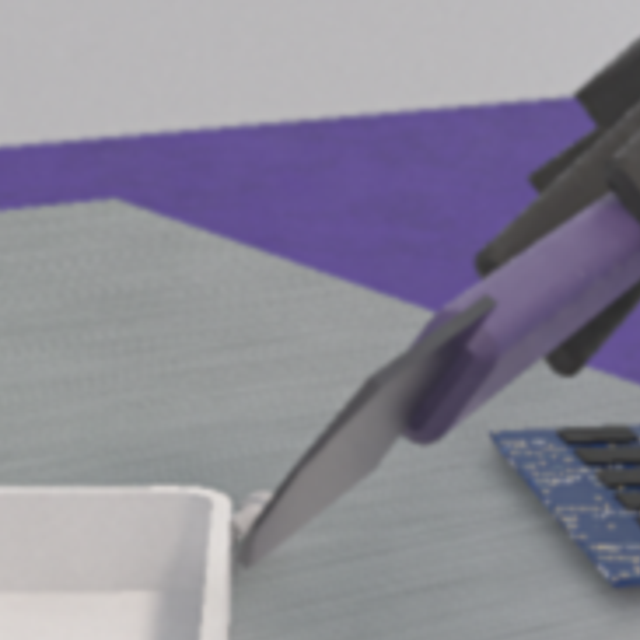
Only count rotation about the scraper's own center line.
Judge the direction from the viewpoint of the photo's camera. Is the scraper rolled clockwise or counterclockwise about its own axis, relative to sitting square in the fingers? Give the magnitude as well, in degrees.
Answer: Counterclockwise, 18°
